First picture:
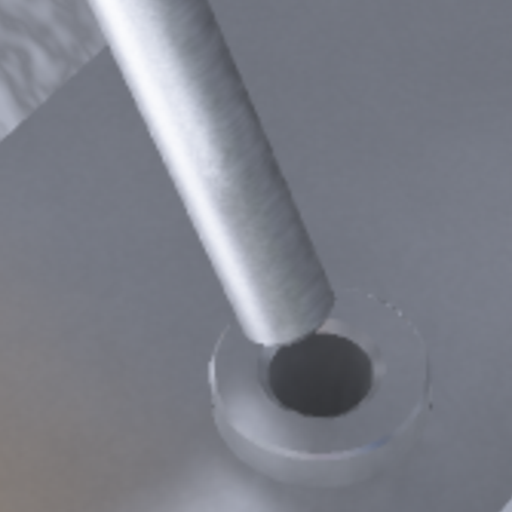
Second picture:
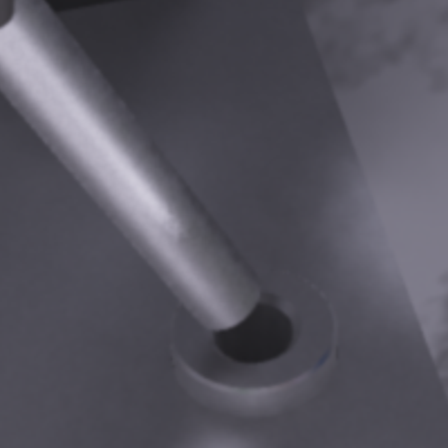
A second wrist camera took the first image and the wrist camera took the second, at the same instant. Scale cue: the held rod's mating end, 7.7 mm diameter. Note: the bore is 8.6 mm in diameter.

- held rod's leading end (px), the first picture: (293, 321)
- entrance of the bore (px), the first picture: (320, 367)
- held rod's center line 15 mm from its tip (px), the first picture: (221, 162)
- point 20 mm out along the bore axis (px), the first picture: (316, 195)
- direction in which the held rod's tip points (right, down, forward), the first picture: [0.31, 0.68, 0.67]
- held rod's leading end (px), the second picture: (231, 302)
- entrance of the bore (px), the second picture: (253, 327)
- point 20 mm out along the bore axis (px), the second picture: (242, 180)
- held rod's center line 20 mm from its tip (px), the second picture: (132, 180)
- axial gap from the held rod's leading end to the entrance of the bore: 4.8 mm
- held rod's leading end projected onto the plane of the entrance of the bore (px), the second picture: (234, 335)
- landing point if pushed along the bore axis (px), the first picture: (294, 360)

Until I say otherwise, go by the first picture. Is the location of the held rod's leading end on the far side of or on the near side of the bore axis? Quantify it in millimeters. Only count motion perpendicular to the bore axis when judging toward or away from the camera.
0.8 mm to the far side

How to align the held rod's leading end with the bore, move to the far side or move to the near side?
near side

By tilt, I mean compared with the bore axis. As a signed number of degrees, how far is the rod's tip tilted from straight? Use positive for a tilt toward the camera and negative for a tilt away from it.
+17°

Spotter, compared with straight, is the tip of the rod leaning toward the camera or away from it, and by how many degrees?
Toward the camera, 17°

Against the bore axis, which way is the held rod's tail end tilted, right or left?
left

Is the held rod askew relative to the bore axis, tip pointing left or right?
right

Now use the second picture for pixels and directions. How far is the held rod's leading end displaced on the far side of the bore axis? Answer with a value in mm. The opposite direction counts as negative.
-1.0

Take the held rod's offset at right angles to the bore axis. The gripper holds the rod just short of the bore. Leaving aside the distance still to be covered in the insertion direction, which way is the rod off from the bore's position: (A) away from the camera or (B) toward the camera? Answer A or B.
B
